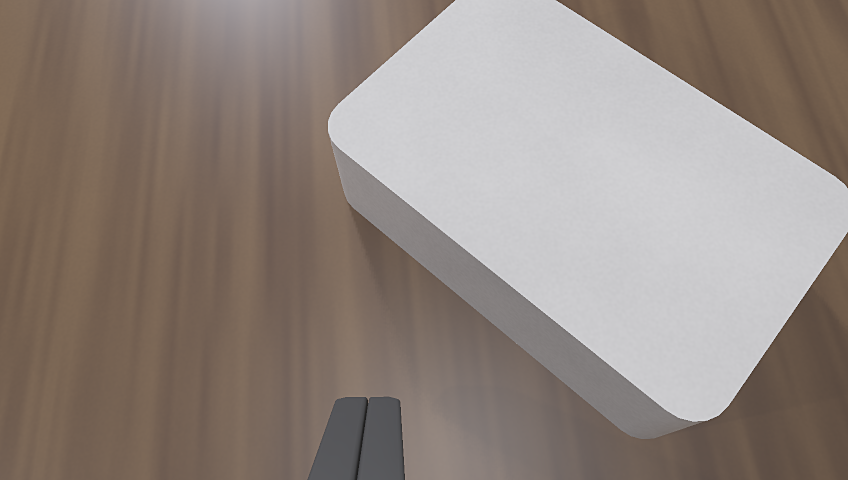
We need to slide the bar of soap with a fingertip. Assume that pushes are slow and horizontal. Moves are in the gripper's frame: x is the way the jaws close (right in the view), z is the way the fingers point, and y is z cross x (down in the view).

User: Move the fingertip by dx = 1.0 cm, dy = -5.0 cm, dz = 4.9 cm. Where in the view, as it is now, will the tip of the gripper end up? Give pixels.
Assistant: (427, 69)

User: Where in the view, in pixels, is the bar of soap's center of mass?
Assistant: (569, 193)

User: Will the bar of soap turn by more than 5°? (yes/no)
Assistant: yes
